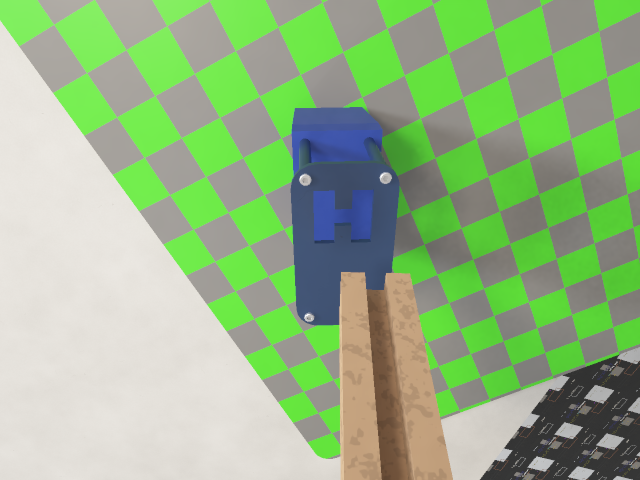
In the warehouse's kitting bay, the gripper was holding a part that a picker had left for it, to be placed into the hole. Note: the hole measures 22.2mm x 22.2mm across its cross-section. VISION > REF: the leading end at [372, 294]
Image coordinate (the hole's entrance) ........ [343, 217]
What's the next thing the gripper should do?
Tilt the part's tail end 5° to the right and 7° nearer to the camera, pivoting on its leading end. Move the part 4.5 mm to the left and 16.3 mm nearer to the camera. Then push it straight in.
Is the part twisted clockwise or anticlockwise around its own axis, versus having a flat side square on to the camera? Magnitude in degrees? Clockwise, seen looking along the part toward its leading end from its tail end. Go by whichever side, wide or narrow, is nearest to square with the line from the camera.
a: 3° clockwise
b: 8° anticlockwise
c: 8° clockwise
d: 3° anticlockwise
c
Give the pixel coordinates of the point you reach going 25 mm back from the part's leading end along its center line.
[378, 356]
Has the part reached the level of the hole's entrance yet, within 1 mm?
no
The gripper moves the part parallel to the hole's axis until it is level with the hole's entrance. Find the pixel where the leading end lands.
[362, 250]
